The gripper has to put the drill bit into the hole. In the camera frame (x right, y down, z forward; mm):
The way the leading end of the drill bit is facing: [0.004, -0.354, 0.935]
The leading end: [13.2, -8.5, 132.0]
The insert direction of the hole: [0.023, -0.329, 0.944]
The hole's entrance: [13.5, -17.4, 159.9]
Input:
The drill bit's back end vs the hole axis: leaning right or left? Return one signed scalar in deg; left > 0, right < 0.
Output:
-1
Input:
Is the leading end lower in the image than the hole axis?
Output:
No
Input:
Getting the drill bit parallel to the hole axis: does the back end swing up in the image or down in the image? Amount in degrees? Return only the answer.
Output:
Up, 1°
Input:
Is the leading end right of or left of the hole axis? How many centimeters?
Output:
Right, 0.04 cm
